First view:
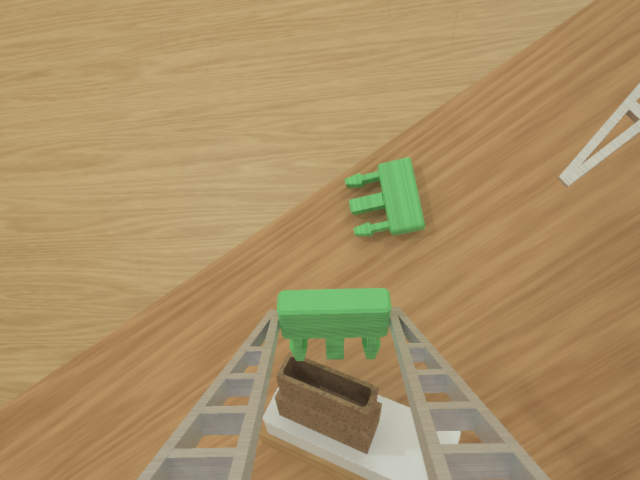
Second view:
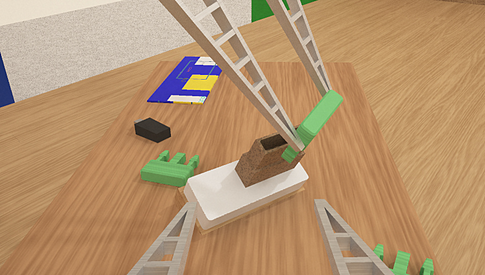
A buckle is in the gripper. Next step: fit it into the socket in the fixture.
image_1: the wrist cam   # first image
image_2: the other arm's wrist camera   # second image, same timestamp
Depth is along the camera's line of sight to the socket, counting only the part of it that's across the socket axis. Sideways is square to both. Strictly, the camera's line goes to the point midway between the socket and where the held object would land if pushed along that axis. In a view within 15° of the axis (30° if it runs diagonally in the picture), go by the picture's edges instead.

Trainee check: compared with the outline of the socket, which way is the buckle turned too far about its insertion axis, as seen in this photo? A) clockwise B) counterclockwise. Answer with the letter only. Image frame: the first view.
B
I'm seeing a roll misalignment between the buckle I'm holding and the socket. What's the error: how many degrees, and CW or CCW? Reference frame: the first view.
24° CCW
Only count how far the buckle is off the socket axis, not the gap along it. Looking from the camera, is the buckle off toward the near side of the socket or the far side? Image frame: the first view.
Far side
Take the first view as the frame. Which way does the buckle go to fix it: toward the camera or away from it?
Toward the camera, 9.2 mm.
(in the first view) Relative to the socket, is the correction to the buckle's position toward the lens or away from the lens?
Toward the lens
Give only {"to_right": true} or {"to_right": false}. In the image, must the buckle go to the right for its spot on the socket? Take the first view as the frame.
{"to_right": false}
